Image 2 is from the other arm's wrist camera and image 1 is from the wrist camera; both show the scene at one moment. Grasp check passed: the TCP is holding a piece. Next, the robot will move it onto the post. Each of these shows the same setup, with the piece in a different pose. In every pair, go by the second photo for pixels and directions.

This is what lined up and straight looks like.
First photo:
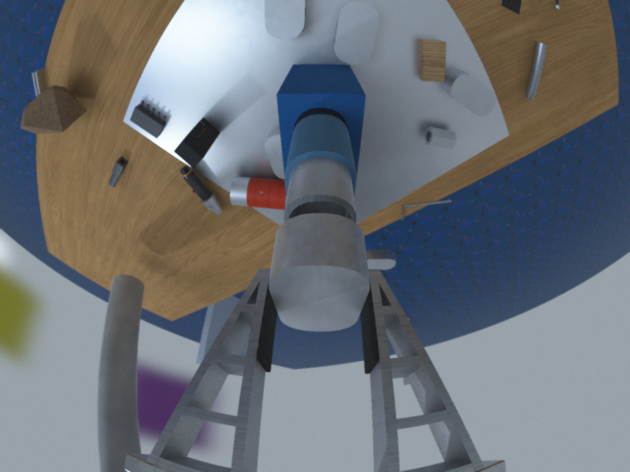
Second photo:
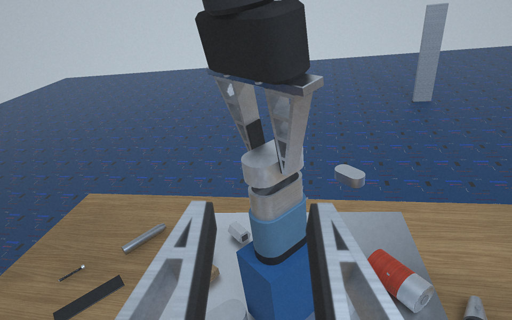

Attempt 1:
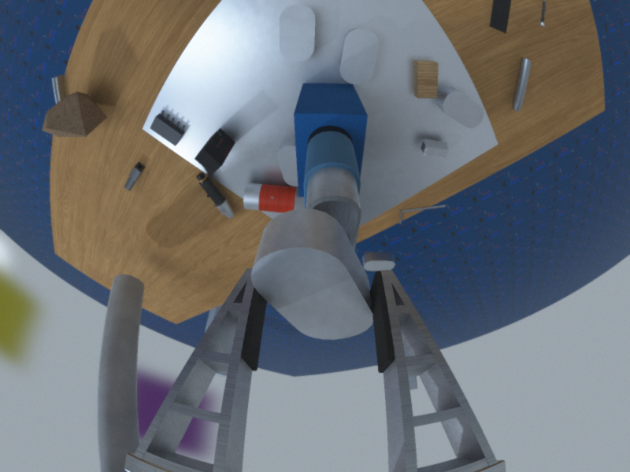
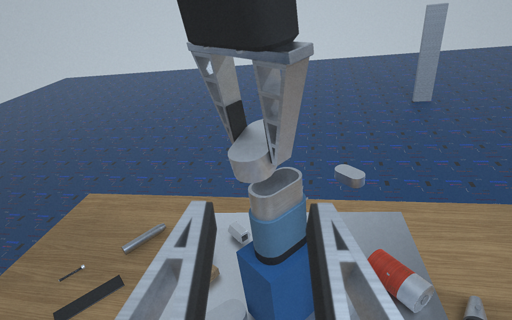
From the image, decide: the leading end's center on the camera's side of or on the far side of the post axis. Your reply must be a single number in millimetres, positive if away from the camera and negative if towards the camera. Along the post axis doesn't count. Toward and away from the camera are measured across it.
-14.8
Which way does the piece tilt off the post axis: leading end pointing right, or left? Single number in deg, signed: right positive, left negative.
7
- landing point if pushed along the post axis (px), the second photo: [265, 193]

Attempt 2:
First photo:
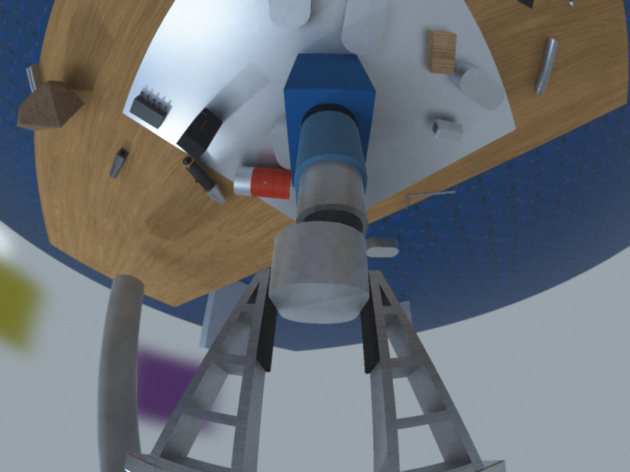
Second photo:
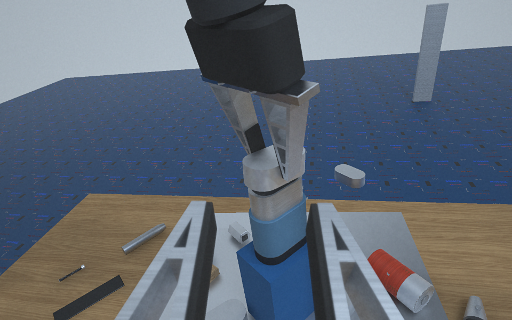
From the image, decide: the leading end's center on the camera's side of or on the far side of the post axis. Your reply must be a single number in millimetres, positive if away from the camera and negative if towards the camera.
-5.2
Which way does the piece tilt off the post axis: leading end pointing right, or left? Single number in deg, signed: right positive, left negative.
-4
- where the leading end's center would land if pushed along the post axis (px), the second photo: [276, 184]

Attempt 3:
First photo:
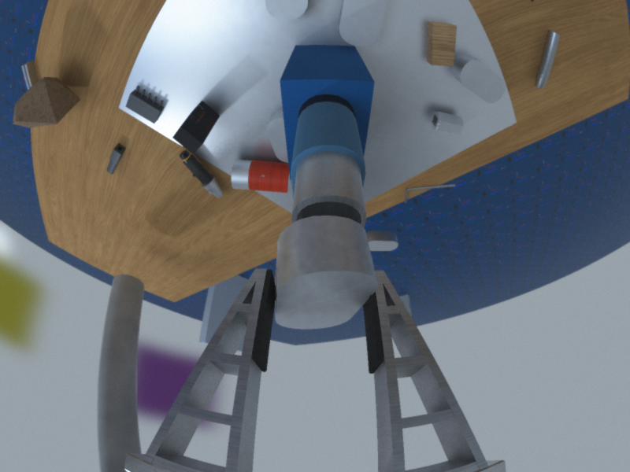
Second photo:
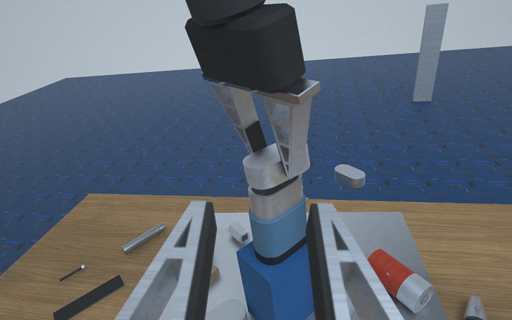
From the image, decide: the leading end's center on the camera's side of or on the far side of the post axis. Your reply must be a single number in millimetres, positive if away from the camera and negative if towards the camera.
-2.8
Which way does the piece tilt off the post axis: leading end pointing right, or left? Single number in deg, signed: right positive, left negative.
5
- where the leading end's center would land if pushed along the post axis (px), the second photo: [280, 182]
